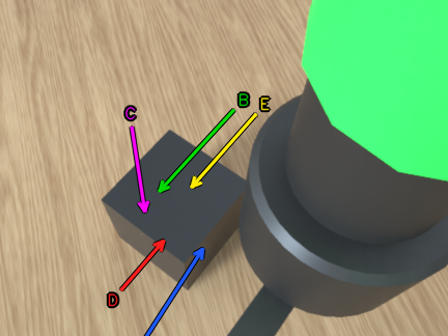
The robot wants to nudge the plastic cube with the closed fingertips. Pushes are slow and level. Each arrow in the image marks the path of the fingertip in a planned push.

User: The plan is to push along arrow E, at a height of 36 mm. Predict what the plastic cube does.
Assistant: It slides along with almost no turn.
